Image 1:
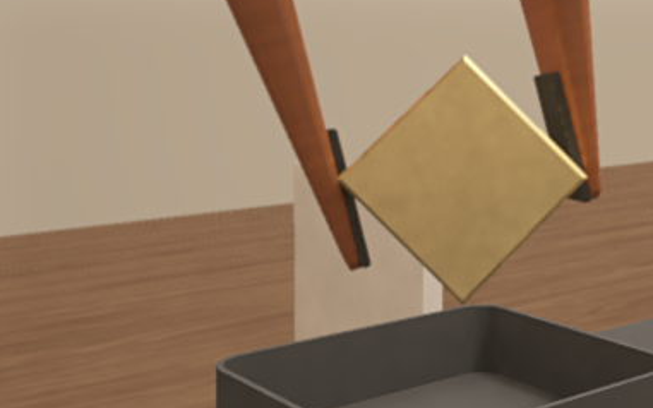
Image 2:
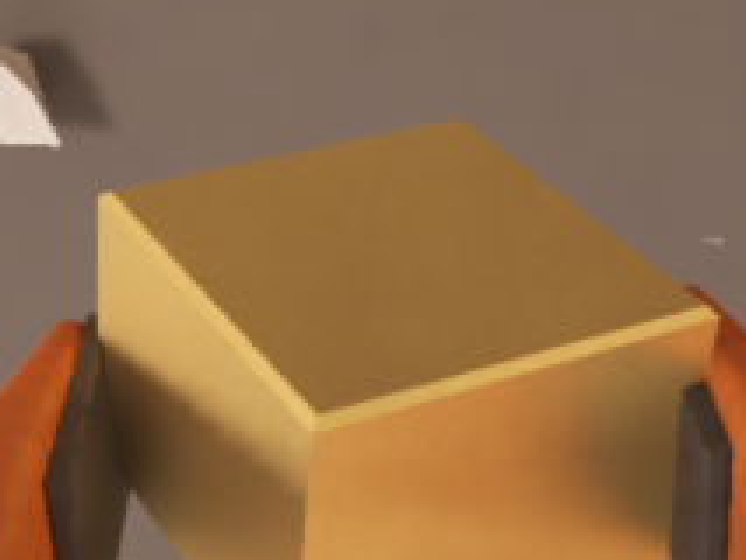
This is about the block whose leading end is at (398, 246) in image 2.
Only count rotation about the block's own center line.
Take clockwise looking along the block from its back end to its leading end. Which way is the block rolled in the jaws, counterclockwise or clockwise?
Clockwise

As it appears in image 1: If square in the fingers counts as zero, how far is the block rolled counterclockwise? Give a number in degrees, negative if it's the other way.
+29
